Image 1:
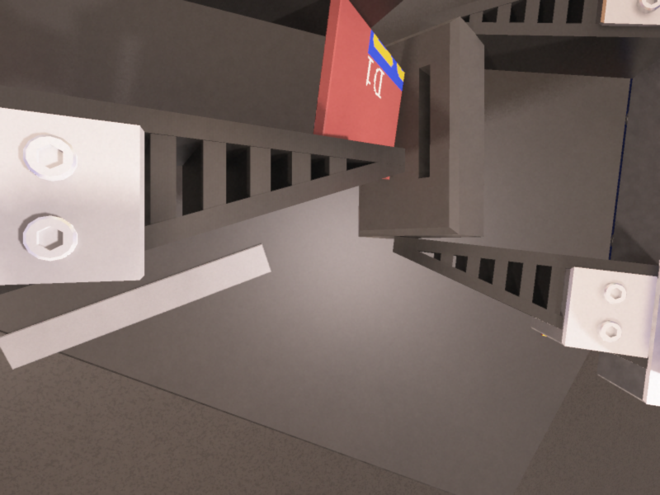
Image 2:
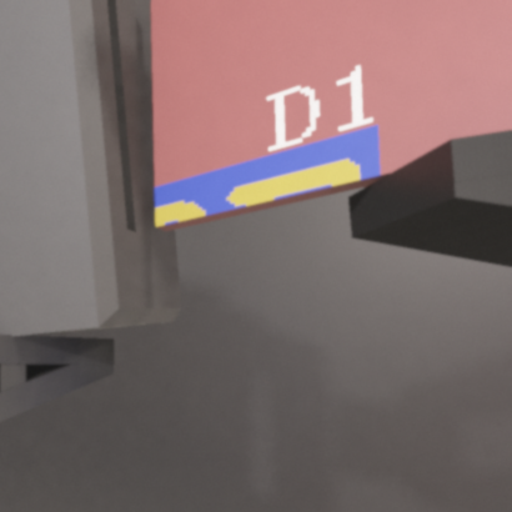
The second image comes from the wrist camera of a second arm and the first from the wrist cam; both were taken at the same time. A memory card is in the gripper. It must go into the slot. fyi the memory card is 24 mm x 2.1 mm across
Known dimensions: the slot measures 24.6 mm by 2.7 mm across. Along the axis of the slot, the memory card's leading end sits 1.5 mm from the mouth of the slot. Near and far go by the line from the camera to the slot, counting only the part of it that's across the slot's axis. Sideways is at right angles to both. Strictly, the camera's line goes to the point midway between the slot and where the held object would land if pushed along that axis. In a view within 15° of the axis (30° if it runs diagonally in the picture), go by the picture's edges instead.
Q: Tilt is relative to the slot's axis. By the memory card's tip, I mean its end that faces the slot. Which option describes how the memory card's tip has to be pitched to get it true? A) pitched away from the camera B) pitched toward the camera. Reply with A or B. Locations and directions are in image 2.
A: B
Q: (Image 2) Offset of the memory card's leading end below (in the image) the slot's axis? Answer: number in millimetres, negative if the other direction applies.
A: 2.3
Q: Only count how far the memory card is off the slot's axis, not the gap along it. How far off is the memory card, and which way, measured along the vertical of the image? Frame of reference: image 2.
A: 2.3 mm toward the bottom
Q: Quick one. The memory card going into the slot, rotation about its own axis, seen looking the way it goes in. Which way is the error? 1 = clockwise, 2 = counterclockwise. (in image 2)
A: 1
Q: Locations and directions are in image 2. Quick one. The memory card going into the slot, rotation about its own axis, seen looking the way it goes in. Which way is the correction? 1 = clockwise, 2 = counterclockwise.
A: 2
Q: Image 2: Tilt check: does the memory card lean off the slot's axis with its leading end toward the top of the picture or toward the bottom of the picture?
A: Down
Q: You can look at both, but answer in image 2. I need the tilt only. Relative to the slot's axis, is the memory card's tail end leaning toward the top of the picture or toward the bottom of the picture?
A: Up
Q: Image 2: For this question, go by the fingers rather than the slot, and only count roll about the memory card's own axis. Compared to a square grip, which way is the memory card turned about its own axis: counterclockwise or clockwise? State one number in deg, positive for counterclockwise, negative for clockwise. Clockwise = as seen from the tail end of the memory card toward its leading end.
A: -8
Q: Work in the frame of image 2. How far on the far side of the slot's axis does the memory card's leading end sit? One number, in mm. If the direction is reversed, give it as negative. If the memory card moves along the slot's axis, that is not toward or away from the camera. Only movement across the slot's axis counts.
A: 6.7
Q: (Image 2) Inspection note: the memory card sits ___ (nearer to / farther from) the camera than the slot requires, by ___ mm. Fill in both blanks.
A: Farther from, 6.7 mm
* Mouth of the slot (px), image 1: (424,121)
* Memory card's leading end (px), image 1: (392,126)
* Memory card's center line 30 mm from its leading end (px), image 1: (332,76)
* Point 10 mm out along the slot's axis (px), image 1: (400,109)
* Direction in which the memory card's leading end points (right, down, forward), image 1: [0.47, 0.01, 0.88]
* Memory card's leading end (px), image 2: (156,116)
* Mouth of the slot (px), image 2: (120,101)
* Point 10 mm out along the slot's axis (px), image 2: (229,69)
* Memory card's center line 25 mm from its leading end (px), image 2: (448,10)
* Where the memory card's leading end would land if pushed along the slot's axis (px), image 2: (142,120)
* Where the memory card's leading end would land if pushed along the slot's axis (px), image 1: (396,128)
